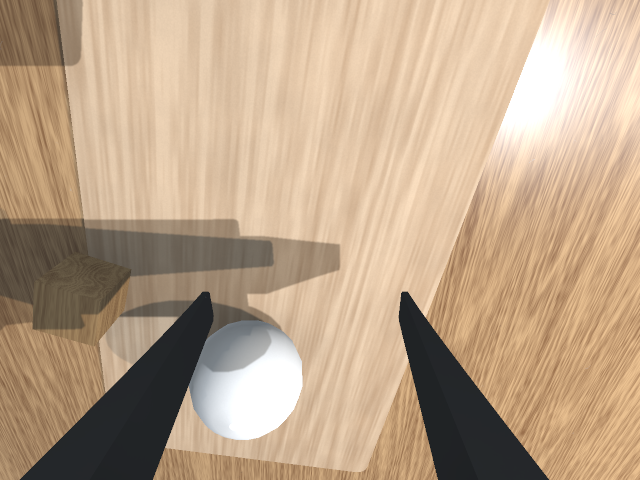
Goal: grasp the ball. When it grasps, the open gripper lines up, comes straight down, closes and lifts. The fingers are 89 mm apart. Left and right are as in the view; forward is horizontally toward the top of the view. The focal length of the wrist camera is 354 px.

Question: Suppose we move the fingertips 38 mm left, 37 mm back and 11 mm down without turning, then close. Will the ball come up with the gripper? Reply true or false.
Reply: false
